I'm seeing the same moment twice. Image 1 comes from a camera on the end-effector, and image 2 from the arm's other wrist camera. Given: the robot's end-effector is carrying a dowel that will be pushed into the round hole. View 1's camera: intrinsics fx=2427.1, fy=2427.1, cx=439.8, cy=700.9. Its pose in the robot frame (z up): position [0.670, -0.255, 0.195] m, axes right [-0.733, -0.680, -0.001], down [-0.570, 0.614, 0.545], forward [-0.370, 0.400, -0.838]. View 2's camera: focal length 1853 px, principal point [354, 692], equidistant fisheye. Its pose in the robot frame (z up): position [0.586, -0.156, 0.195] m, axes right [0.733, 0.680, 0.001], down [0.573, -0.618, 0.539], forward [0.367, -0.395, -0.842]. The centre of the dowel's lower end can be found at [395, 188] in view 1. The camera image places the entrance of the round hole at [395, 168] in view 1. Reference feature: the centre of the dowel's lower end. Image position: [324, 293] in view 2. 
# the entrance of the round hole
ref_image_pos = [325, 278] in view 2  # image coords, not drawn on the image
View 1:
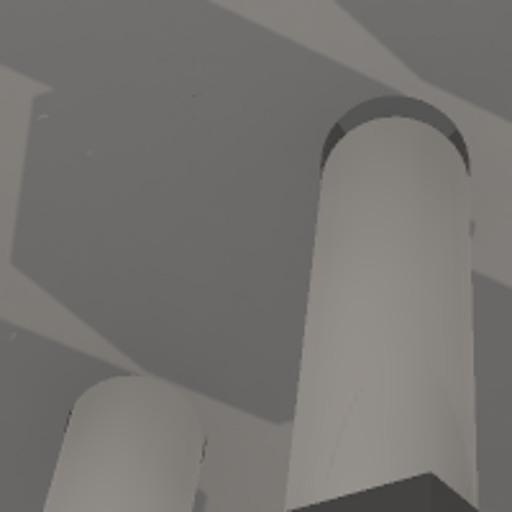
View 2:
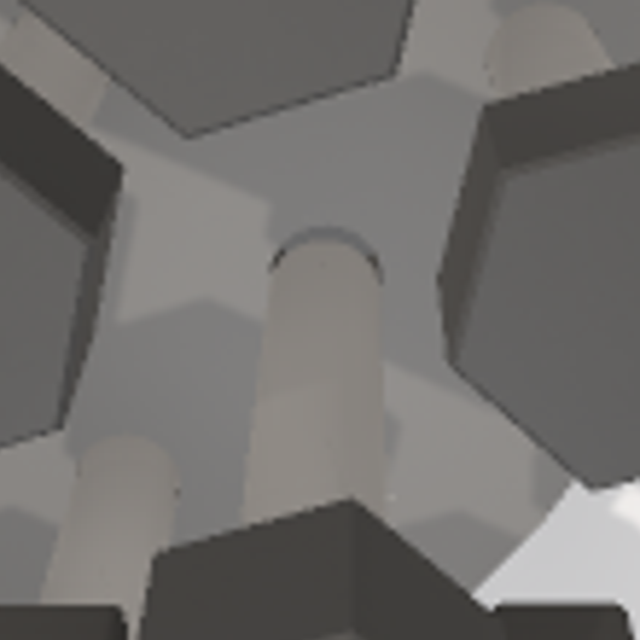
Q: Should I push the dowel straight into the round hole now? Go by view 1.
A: Yes. It's lined up and straight, so push it straight in.
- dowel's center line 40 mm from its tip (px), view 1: [384, 430]
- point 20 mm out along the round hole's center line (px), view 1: [390, 273]
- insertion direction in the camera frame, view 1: [0.00, -0.55, 0.84]
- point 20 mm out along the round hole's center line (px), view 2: [322, 352]
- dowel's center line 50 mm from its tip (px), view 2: [314, 528]
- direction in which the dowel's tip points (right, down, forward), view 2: [0.00, -0.54, 0.84]
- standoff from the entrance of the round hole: 4 mm
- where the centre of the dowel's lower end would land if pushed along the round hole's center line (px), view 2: [324, 278]
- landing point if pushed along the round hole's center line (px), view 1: [396, 168]
